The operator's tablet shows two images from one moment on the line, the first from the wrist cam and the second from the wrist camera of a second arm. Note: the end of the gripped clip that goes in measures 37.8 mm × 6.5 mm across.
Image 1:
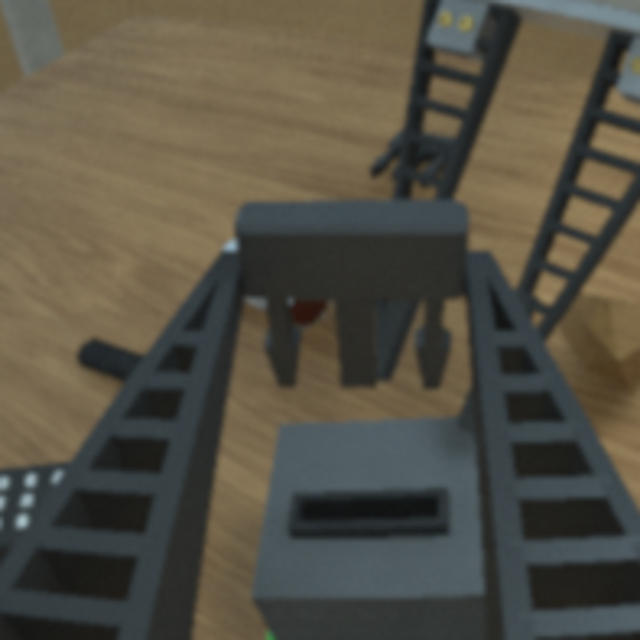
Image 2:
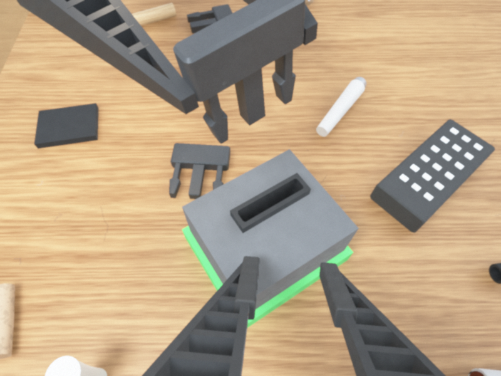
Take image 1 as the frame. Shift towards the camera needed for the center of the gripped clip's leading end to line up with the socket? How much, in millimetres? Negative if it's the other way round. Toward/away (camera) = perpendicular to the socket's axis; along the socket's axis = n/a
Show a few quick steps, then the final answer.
Image 1: bottom at (359, 378), socket at (368, 508)
Image 2: bottom at (252, 116), socket at (271, 199)
Let g be the gap along the axis, d the offset away from image 1's camera, and s the offset to the right in image 1
s ≈ 4.9 mm
In image 1 it looks 27.1 mm out along the axis: 0.58 g + 0.81 d - 0.02 s = 27.1
In image 2 it looks 31.3 mm out along the axis: 0.49 g - 0.52 d - 0.7 s = 31.3
Solving: g = 60.5 mm, d = -9.8 mm
=> -9.8
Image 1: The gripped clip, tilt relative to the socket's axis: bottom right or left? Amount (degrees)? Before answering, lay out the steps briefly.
Bottom at (359, 378)
30 mm back along its center line: (353, 267)
If it were straight, that would be at (336, 267)
The difference has a component of 16.3 px right
At about 5.36 px/mm, that's 16.3 / 5.36 = 3.0 mm
Its rear end leans asin(3.0 / 30) = 6° that way, so its bottom points left
=> 6 deg left
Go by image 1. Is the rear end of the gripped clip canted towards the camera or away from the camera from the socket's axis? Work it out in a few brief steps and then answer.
If it were straight, the gripped clip would be seen about 45° from end-on
It's seen about 43° from end-on
Its rear end leans 45 - 43 = 2° towards the camera, so its bottom points away from the camera
=> Towards
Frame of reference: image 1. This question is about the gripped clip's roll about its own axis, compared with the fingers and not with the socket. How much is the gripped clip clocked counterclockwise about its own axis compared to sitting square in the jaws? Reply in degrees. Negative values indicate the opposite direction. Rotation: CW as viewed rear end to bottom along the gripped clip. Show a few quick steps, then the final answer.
Across its bottom, its midline runs from (279, 377) to (440, 378)
Square in the fingers, that would run from (279, 377) to (440, 378)
So it's rolled about 0°
=> 0
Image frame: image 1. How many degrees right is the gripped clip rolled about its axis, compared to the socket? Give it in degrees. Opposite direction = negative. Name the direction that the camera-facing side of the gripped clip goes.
2
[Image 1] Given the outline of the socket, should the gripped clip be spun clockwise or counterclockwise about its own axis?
Clockwise
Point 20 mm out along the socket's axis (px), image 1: (357, 464)
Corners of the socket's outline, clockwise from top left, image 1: (299, 498), (439, 494), (439, 517), (296, 521)
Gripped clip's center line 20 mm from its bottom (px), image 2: (247, 78)
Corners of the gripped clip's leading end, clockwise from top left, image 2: (211, 133), (282, 90), (292, 100), (220, 144)
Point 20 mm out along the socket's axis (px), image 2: (273, 179)
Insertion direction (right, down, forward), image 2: [0.00, 0.50, 0.87]
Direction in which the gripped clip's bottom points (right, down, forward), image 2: [0.09, 0.45, 0.89]
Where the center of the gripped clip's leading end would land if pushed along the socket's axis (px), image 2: (251, 194)
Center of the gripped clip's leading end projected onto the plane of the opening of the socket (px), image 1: (392, 533)
